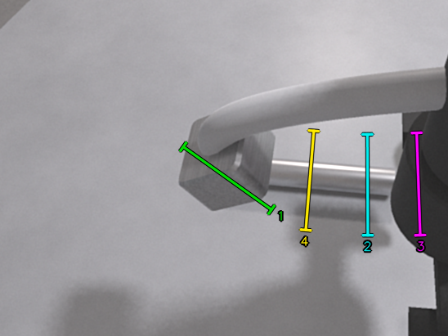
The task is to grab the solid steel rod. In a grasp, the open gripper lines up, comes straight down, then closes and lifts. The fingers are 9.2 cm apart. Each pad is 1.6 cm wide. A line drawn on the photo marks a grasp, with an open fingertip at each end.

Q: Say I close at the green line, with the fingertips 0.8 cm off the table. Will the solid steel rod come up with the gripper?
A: No
